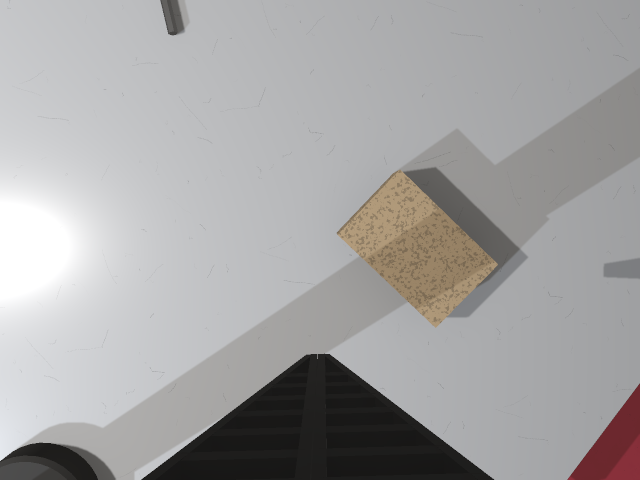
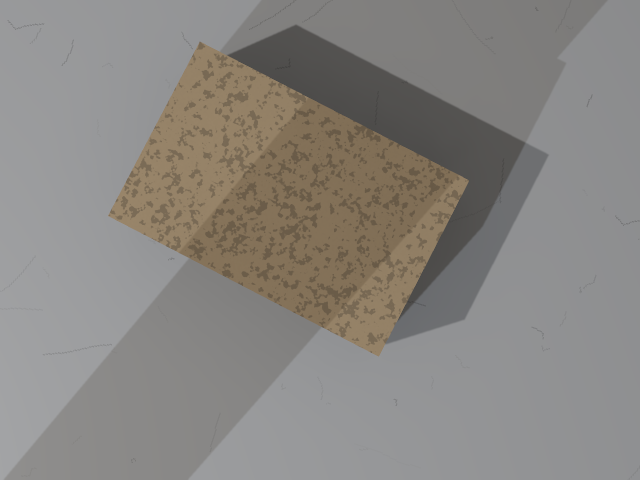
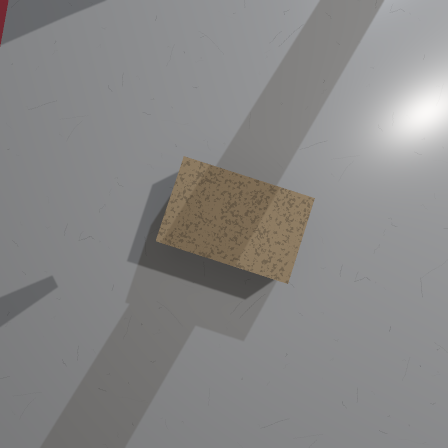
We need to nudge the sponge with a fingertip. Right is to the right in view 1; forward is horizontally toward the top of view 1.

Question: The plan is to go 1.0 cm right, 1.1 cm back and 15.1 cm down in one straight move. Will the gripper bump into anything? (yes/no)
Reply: no
